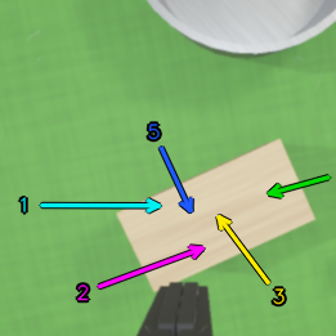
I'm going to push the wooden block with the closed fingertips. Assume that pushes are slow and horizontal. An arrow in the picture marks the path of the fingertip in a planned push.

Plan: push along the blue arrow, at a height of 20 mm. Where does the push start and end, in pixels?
From [161, 148] to [190, 210]

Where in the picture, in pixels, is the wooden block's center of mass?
[215, 210]

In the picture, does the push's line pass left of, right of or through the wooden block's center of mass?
Left of it

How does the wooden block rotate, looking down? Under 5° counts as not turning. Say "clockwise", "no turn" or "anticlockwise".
anticlockwise
